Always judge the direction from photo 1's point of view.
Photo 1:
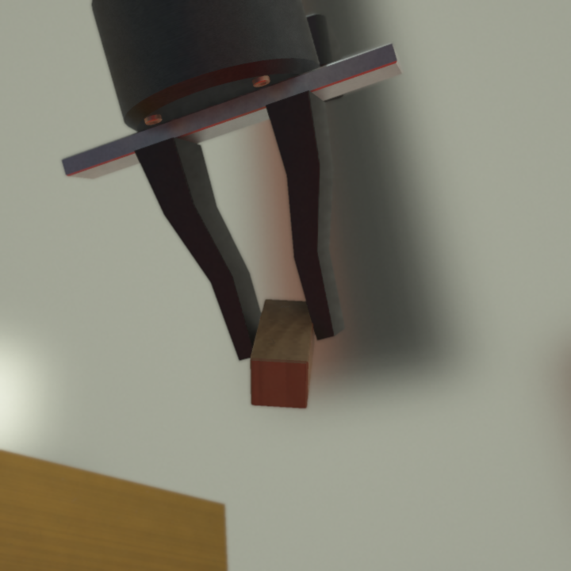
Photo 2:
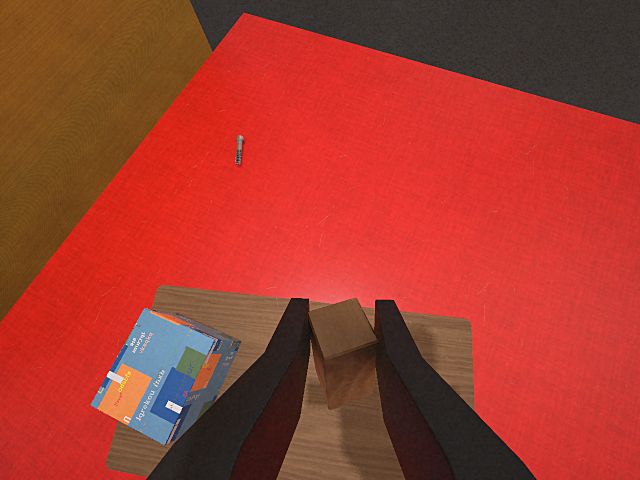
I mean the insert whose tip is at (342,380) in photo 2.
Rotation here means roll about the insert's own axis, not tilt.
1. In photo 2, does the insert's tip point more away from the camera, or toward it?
away
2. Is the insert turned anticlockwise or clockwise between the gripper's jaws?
clockwise
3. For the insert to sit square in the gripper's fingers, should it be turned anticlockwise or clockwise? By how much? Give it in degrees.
21° anticlockwise
